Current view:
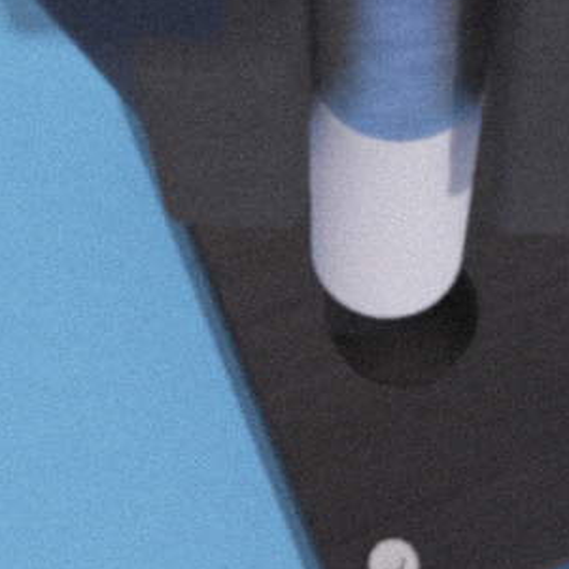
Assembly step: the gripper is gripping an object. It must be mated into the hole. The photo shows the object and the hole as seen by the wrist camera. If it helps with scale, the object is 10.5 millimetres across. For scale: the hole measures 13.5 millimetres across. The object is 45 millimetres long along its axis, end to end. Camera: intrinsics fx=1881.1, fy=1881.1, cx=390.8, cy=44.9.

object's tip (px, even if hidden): [386, 250]
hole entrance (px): [403, 308]
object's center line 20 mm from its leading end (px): [395, 112]
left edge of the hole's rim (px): [328, 308]
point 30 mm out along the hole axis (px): [405, 194]
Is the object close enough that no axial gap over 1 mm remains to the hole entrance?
no
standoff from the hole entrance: 36.2 mm
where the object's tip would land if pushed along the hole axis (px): [387, 379]
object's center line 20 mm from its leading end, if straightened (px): [386, 146]
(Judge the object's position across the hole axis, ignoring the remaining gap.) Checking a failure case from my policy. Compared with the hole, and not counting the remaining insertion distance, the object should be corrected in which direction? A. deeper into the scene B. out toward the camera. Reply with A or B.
A
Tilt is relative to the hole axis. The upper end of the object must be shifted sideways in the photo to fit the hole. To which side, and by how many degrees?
Left, 2°
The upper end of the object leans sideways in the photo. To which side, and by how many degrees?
Right, 2°
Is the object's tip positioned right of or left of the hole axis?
left
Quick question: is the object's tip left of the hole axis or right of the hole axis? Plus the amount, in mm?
1.3 mm left
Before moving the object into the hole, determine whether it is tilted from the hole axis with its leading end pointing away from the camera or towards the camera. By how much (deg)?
7° towards
